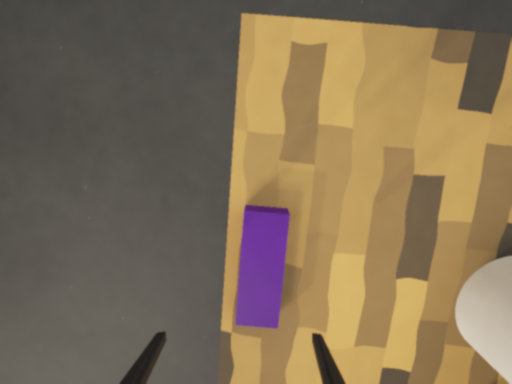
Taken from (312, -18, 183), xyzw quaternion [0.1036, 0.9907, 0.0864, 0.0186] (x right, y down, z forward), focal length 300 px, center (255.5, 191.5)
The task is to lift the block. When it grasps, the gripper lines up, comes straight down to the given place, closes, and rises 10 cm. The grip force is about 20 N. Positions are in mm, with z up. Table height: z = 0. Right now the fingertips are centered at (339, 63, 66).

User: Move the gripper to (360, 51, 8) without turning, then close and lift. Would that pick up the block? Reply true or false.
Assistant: false

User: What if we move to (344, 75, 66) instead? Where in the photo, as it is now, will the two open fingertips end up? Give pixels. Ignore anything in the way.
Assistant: (163, 362) and (306, 363)

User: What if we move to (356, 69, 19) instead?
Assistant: (166, 299) and (272, 299)

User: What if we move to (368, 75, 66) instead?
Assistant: (110, 371) and (251, 372)

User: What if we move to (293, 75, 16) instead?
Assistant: (272, 286) and (378, 286)

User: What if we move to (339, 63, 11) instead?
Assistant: (194, 278) and (297, 278)

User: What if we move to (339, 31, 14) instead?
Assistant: (180, 230) and (287, 230)
